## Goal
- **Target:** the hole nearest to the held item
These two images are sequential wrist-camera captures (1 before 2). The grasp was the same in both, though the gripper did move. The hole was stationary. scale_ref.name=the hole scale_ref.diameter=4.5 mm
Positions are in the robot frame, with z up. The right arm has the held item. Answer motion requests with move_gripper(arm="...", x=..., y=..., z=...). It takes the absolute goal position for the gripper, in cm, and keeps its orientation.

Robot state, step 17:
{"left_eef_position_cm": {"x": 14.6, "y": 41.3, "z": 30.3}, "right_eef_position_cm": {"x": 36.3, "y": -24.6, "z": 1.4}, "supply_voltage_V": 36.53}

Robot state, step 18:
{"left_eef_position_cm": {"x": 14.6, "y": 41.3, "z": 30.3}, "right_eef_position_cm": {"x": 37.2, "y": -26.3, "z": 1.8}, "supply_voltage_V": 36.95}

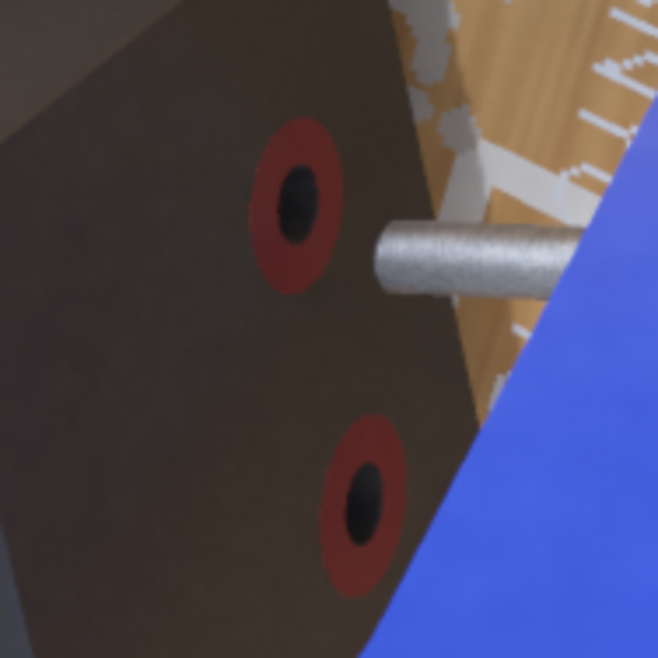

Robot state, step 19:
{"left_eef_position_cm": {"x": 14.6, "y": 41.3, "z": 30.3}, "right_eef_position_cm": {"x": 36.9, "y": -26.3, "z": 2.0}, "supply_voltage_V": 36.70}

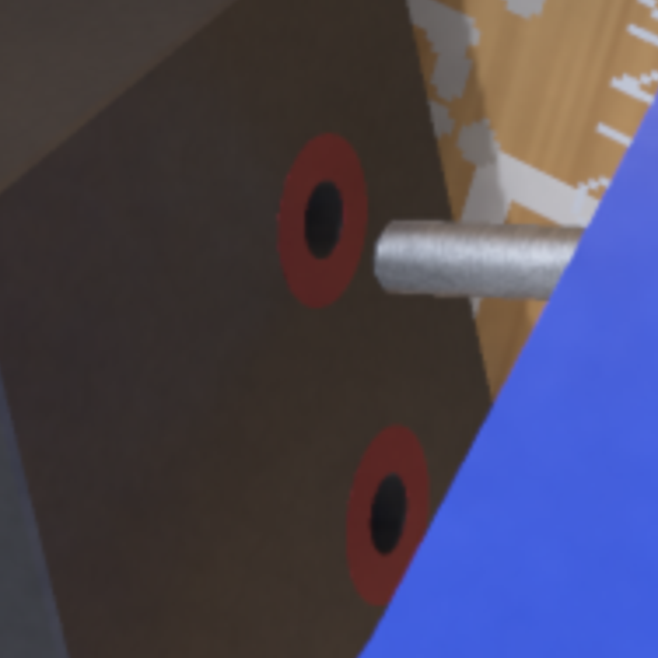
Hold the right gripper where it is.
move_gripper(arm="right", x=36.9, y=-26.3, z=2.0)
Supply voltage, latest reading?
36.70 V
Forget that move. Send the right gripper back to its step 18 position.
move_gripper(arm="right", x=37.2, y=-26.3, z=1.8)
